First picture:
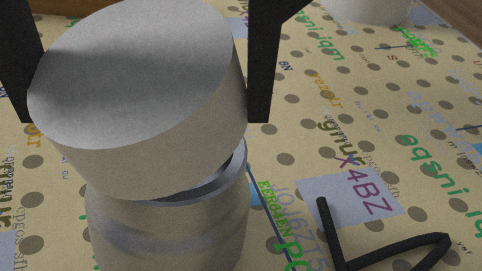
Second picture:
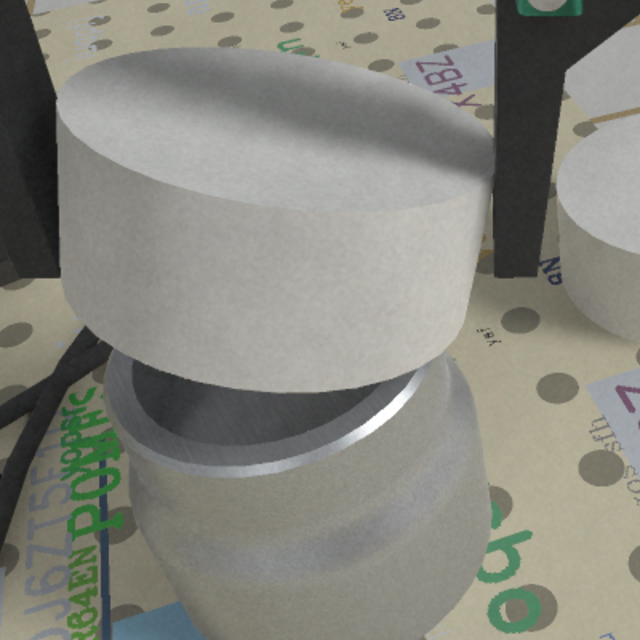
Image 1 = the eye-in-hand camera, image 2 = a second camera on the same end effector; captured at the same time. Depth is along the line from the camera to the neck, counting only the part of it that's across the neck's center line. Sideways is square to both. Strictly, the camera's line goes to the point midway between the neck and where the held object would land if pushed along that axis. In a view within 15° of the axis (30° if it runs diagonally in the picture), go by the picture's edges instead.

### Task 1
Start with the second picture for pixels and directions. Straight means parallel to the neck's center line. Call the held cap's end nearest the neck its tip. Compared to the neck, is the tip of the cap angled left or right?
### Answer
Left.
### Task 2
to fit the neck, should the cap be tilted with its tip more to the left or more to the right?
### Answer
right
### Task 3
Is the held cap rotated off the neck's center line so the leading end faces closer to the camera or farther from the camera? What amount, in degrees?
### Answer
5 degrees closer
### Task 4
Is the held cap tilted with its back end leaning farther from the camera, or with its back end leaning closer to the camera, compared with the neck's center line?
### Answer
farther
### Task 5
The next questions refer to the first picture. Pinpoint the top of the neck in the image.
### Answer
[169, 143]
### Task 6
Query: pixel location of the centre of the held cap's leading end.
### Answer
[159, 119]
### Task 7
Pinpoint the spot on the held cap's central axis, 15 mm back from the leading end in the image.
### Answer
[141, 85]
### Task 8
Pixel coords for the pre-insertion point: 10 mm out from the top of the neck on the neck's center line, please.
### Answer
[169, 119]
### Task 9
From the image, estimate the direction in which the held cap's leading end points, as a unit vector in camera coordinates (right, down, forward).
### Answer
[0.19, 0.59, 0.78]
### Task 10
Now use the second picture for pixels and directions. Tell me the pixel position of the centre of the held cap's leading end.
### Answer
[274, 277]
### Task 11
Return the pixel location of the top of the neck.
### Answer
[271, 338]
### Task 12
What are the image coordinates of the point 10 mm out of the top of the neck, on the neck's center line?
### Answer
[254, 287]
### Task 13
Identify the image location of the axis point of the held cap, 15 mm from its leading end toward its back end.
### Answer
[283, 181]
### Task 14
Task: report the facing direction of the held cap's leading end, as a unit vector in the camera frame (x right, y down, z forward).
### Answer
[-0.19, 0.85, 0.49]
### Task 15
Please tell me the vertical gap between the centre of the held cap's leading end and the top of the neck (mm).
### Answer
10.7
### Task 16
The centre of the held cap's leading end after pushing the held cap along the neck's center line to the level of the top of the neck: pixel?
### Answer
[291, 331]
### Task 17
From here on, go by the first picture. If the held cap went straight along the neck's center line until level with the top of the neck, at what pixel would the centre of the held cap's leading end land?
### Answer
[160, 145]
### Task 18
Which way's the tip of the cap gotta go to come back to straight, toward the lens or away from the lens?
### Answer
Toward
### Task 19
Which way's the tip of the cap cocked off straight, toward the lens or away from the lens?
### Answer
Away
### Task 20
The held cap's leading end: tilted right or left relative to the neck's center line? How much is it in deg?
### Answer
18 degrees right
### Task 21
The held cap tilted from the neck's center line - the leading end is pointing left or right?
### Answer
right
